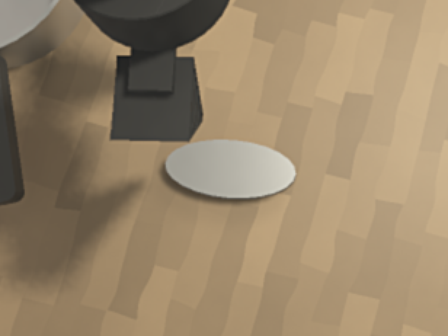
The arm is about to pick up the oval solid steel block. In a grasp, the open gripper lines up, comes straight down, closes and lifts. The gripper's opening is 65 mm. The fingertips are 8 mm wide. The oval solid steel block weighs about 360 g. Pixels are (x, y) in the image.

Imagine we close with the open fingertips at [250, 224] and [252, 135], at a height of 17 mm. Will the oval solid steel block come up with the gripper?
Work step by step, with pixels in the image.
Way in: clear.
Between the pads: nothing. They close 3 mm short of it.
Answer: No.
